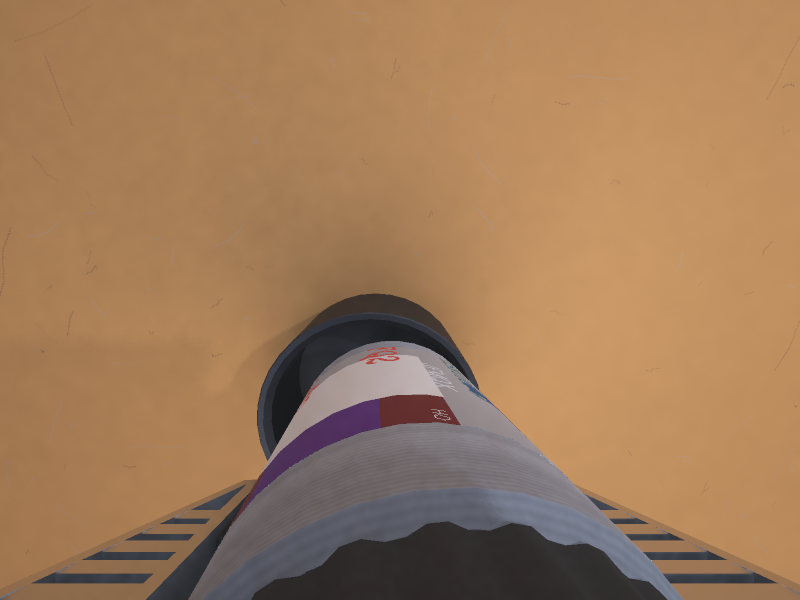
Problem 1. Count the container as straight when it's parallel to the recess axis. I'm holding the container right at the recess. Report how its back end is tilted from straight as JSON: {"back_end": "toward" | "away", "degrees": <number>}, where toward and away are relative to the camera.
{"back_end": "toward", "degrees": 7}

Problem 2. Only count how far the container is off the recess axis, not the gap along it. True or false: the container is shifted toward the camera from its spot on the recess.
True

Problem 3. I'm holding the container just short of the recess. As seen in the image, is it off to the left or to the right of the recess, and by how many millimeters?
To the right, 5.7 mm

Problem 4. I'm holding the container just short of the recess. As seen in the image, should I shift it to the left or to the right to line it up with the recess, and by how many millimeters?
To the left, 5.7 mm

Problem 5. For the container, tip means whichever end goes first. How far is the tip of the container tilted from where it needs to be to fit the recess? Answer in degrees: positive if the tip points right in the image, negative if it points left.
-3°
